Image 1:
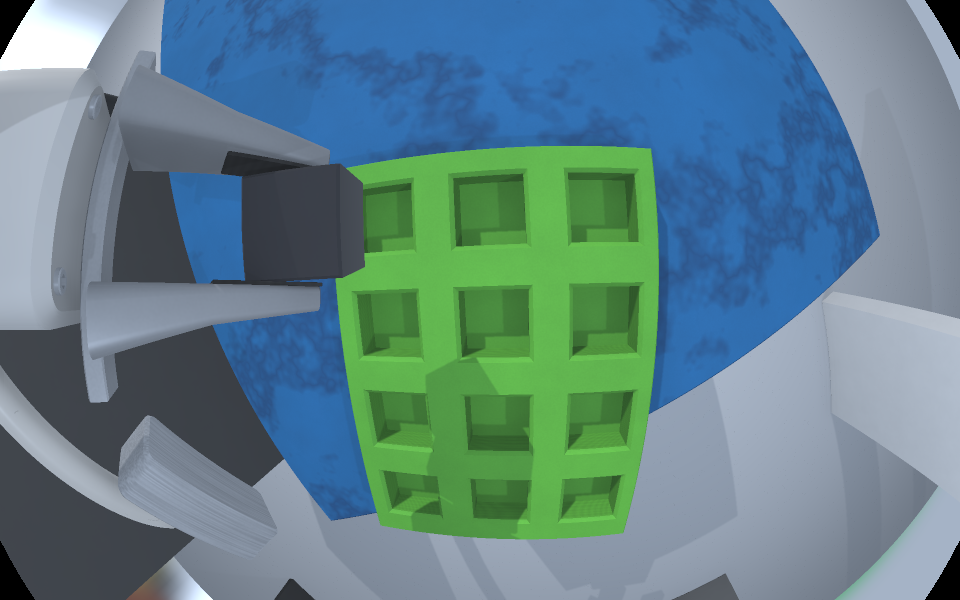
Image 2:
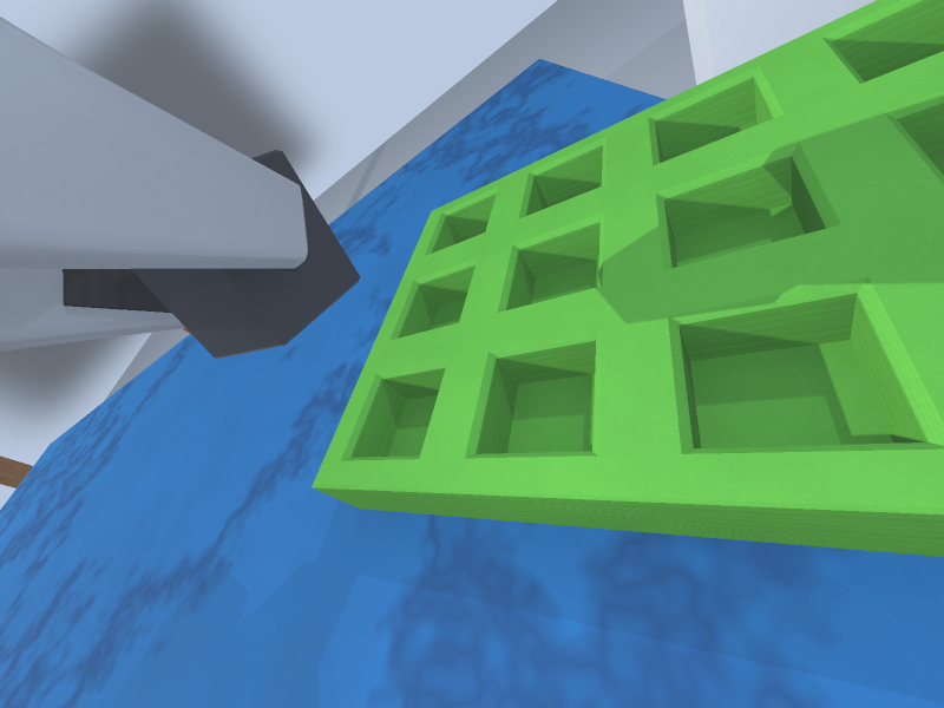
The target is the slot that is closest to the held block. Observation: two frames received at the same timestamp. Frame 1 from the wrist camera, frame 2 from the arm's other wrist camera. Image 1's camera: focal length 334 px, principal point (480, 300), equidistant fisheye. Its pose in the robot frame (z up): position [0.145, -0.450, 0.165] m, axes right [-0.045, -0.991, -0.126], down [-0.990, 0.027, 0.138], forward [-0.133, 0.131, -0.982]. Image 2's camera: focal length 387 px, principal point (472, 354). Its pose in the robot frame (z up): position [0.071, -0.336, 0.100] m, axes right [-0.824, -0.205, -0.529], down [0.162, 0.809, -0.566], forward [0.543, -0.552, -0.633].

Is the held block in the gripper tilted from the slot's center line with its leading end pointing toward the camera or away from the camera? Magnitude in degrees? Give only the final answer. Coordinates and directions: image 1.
Away, 17°
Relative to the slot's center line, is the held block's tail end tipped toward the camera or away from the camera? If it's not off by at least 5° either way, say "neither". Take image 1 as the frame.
Toward
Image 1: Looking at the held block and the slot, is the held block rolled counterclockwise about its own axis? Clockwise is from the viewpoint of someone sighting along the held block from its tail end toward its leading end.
No
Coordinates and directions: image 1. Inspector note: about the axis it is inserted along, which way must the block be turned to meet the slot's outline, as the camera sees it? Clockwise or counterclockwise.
counterclockwise
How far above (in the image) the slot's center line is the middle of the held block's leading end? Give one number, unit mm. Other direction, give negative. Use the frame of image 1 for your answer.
-6.9
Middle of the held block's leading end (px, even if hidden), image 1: (324, 227)
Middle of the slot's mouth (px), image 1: (379, 218)
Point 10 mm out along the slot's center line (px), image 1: (370, 216)
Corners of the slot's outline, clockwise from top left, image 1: (350, 190), (409, 181), (412, 249), (352, 254)
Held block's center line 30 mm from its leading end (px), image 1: (289, 224)
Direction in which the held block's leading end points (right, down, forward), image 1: [-0.16, -0.18, 0.97]
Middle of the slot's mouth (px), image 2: (394, 409)
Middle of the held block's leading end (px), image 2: (291, 319)
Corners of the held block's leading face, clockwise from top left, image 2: (220, 358), (295, 300), (358, 281), (284, 345)
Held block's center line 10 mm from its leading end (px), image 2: (264, 283)
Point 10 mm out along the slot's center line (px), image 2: (373, 394)
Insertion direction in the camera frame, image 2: [0.53, 0.57, 0.63]
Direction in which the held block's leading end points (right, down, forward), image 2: [0.40, 0.78, 0.48]
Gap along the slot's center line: 46.0 mm
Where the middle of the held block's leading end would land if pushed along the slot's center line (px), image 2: (409, 408)
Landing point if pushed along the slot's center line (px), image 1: (379, 233)
